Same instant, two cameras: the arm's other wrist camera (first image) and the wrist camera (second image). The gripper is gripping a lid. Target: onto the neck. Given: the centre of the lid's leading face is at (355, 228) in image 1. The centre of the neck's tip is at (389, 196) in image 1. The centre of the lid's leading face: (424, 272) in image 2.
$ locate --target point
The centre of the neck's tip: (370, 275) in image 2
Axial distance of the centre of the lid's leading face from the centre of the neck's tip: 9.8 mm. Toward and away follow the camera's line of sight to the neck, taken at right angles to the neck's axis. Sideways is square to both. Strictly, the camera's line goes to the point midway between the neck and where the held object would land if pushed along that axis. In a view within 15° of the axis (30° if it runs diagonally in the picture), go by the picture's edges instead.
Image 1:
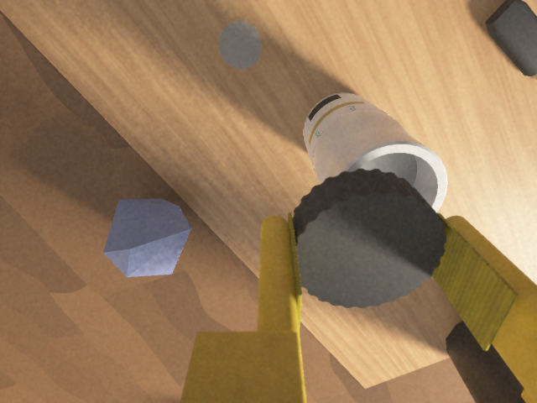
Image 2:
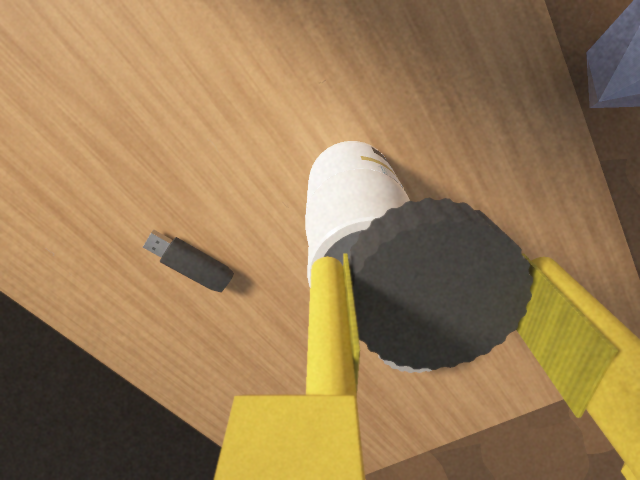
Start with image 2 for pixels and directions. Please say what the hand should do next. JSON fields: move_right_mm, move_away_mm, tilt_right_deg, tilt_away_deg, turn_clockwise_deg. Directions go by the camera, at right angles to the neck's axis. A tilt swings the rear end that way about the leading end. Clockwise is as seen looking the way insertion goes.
{"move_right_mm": -15.8, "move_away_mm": 2.1, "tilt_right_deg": 0, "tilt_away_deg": 3, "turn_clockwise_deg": 0}

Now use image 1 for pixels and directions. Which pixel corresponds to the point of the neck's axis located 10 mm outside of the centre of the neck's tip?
(400, 210)

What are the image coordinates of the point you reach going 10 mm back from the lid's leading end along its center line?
(363, 247)

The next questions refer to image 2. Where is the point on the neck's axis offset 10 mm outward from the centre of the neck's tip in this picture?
(374, 293)

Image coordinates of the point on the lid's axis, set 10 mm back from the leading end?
(433, 292)

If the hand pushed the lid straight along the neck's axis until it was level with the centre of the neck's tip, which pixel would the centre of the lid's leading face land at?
(416, 255)

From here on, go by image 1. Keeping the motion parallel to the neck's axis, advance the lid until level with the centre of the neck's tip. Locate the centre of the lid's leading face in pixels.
(348, 214)
